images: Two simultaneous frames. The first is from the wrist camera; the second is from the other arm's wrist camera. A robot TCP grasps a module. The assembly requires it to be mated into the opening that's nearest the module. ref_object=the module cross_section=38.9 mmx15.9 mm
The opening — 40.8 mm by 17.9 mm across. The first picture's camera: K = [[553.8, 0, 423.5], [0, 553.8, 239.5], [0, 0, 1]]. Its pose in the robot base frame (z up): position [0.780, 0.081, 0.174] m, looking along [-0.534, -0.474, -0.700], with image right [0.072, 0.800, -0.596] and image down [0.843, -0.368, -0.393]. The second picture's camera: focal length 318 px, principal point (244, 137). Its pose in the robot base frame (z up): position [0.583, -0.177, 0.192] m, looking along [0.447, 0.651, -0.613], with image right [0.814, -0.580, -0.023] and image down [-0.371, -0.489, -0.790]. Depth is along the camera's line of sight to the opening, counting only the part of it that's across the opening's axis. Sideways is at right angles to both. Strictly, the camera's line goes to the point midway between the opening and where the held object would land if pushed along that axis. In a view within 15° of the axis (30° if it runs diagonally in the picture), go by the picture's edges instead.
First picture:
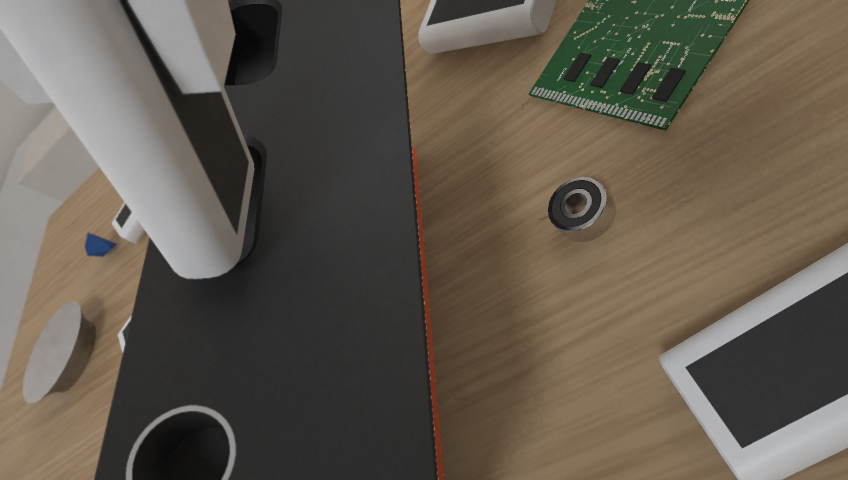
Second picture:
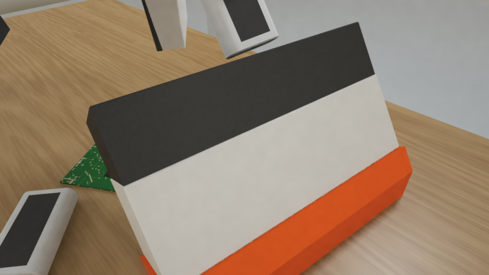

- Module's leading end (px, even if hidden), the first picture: (216, 212)
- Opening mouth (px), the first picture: (221, 198)
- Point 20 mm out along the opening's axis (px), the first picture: (192, 146)
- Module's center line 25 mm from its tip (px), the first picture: (176, 136)
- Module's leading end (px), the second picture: (253, 48)
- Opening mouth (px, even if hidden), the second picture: (246, 60)
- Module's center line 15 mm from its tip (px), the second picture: (243, 25)
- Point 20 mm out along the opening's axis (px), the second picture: (234, 29)
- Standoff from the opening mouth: 6 mm
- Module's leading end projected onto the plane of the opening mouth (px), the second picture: (256, 57)
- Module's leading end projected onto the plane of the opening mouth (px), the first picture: (224, 226)
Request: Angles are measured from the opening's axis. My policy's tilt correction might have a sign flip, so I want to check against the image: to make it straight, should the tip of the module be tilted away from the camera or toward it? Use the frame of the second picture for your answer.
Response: The tip should be tilted toward the camera.
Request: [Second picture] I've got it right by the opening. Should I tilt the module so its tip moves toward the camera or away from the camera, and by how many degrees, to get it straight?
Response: Tip toward the camera, 2°
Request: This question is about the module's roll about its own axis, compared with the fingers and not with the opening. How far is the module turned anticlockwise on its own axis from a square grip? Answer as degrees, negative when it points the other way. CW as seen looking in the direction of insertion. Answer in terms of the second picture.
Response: 0
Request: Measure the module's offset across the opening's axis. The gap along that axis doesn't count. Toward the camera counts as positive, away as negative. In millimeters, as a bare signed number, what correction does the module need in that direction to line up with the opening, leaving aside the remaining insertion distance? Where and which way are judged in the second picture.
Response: 7
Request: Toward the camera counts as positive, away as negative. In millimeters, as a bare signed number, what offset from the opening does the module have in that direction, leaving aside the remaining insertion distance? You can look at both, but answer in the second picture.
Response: -7
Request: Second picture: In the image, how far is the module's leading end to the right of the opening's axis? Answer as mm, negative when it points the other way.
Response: 7
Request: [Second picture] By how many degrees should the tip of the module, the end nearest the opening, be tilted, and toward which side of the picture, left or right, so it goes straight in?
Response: 3° to the left
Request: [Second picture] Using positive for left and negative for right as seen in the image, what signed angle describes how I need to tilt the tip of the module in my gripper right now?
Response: 3°
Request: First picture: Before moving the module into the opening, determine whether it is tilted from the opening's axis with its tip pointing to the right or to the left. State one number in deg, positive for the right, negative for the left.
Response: -2
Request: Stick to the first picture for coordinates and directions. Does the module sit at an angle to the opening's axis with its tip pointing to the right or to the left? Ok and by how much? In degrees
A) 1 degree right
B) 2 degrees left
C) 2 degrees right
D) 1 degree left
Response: B
